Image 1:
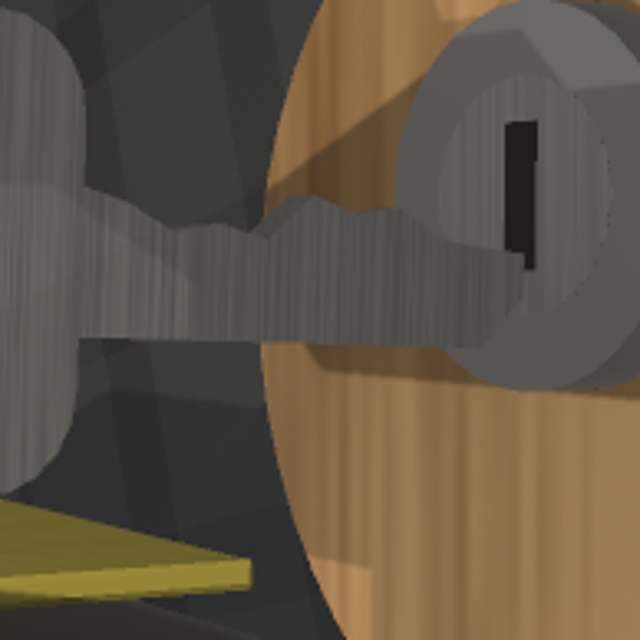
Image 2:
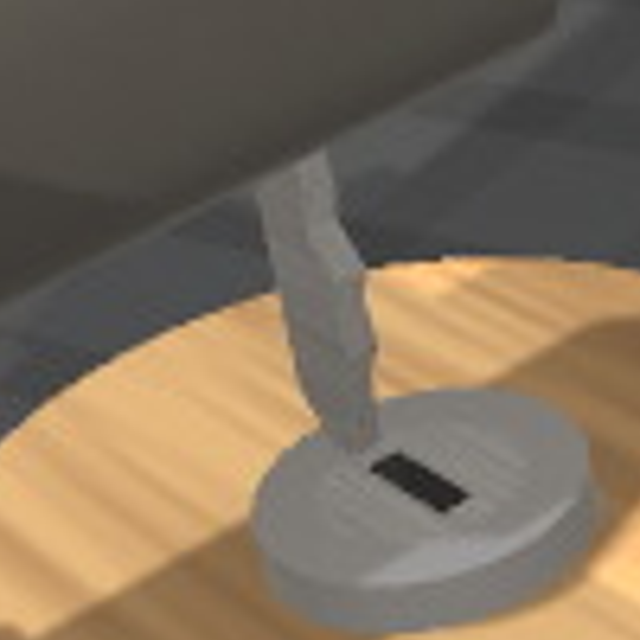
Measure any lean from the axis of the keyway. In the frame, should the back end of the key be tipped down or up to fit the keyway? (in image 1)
down
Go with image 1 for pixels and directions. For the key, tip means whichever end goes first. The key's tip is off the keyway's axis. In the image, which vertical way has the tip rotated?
Down
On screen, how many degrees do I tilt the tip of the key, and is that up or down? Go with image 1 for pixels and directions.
2°, up
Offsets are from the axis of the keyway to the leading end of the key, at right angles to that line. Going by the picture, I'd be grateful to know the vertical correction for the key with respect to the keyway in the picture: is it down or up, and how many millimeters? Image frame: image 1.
Up, 4.8 mm
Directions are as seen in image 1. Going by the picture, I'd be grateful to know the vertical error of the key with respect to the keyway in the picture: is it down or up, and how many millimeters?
Down, 4.8 mm
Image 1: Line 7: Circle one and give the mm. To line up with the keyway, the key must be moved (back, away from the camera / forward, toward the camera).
Back, away from the camera, 1.4 mm
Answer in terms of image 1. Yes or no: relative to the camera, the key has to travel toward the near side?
No
